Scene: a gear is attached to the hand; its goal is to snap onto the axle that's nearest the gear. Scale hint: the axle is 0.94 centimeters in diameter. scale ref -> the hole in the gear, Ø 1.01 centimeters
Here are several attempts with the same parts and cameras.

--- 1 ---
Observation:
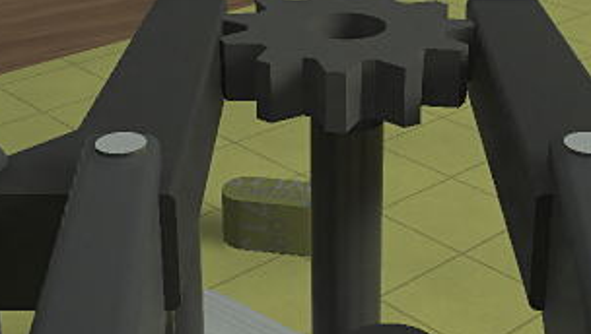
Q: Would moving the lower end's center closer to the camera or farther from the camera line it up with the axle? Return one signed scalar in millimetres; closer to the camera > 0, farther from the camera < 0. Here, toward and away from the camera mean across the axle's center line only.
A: -0.2
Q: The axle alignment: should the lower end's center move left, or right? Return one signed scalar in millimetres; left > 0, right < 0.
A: -0.2

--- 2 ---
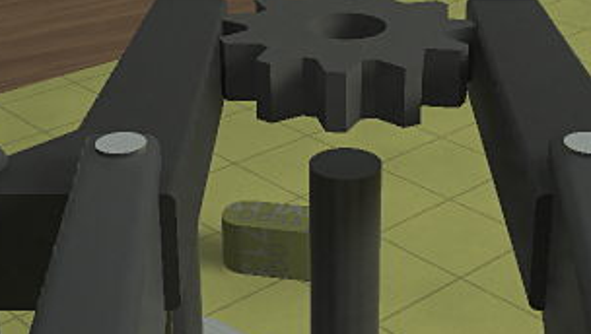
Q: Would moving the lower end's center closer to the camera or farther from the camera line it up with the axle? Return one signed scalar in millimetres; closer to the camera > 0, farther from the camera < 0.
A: 0.0
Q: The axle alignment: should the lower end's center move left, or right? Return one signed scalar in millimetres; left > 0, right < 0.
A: 0.0
